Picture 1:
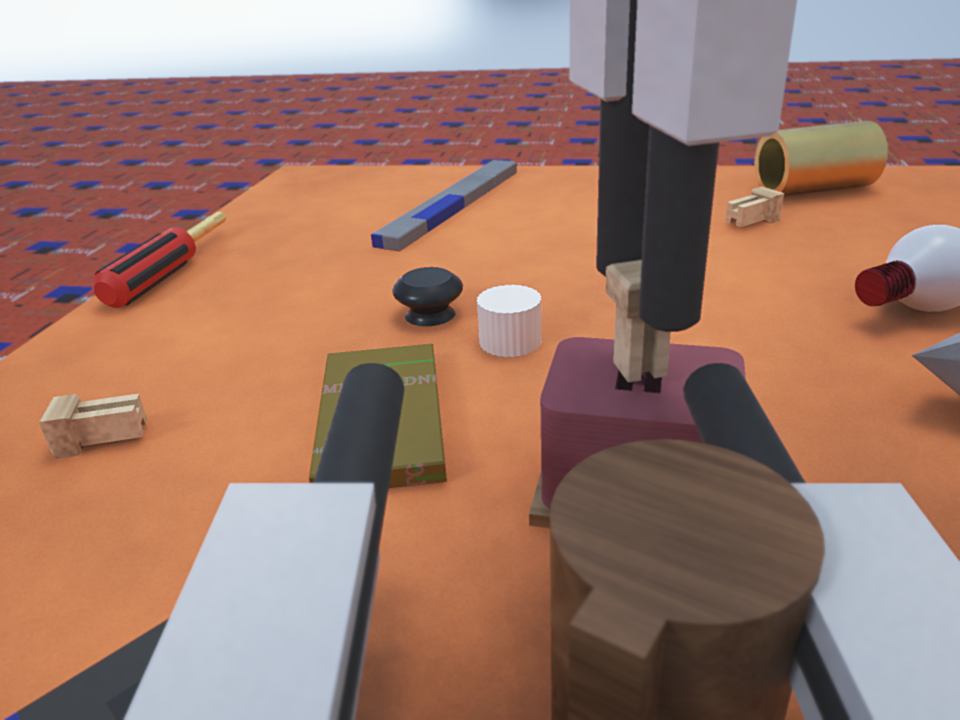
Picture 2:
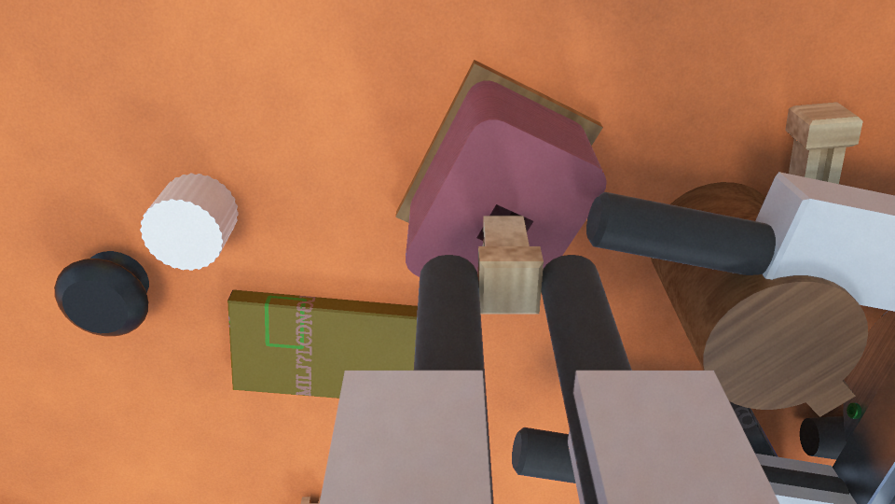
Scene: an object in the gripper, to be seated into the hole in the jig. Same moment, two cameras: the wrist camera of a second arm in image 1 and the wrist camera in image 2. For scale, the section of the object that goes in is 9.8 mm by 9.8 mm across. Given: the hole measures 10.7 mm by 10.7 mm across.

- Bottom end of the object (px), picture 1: (639, 368)
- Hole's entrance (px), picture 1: (639, 379)
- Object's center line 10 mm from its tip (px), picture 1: (642, 332)
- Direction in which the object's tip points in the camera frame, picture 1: [0.05, 0.86, 0.50]
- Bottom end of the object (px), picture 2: (502, 233)
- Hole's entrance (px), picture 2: (504, 229)
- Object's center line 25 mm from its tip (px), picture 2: (510, 288)
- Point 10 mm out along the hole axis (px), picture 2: (507, 249)
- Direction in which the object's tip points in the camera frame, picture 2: [0.00, -0.50, 0.86]
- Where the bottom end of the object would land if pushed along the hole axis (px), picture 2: (501, 228)
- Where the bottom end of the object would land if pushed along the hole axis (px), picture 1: (639, 378)
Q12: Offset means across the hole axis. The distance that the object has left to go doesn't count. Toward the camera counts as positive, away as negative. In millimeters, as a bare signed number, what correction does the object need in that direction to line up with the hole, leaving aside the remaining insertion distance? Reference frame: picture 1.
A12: 1
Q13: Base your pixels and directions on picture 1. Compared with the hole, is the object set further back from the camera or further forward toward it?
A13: Further back
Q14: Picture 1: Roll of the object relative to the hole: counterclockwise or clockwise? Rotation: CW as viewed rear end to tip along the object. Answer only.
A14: Counterclockwise
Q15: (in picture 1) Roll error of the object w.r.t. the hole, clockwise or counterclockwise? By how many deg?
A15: Counterclockwise, 26°
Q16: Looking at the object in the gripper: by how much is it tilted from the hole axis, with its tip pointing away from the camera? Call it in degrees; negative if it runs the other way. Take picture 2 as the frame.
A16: 0
